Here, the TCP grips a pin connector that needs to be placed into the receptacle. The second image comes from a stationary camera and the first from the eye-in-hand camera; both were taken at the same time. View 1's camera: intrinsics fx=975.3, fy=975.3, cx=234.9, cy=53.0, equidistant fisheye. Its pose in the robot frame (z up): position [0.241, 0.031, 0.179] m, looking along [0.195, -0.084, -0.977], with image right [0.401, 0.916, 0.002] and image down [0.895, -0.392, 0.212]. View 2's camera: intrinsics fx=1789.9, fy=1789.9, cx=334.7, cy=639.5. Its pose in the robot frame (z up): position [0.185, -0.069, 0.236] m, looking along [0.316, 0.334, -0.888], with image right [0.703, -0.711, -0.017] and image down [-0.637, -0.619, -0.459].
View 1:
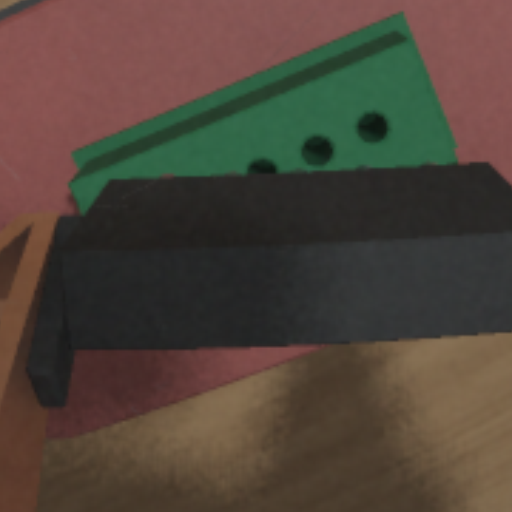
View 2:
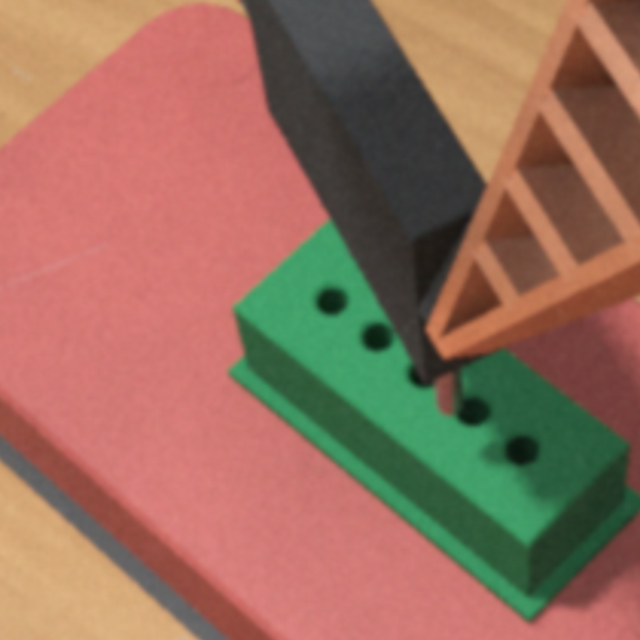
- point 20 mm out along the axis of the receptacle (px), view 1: [259, 216]
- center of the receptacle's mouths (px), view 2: [425, 372]
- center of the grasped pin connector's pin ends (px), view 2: [389, 299]
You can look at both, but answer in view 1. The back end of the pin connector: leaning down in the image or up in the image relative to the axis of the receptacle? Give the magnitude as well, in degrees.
0 degrees
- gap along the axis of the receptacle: 10.9 mm
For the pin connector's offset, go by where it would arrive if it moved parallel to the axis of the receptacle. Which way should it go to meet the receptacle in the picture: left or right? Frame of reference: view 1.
Left
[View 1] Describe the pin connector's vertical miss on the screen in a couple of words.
Too far up
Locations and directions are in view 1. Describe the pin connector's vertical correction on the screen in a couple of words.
Move it down
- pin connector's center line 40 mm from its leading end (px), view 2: [361, 68]
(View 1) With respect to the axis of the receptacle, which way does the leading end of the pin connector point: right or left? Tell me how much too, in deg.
0 degrees
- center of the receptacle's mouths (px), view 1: [262, 175]
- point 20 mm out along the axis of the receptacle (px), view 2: [416, 278]
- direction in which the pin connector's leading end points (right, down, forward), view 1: [0.04, -0.11, 0.99]
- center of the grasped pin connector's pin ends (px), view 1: [298, 180]
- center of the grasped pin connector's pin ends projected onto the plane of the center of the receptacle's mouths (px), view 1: [296, 160]
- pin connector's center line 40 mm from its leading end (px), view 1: [308, 295]
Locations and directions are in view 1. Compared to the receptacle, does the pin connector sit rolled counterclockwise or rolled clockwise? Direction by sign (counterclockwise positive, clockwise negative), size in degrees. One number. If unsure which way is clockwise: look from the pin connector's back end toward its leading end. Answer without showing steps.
-21
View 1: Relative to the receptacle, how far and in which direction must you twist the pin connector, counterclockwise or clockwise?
Twist it 21° counterclockwise.
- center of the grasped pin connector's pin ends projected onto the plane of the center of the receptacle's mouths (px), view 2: [395, 348]
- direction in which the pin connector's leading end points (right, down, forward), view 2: [0.10, 0.38, 0.92]
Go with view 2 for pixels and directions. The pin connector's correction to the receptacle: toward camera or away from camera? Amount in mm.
Toward camera, 3.8 mm.
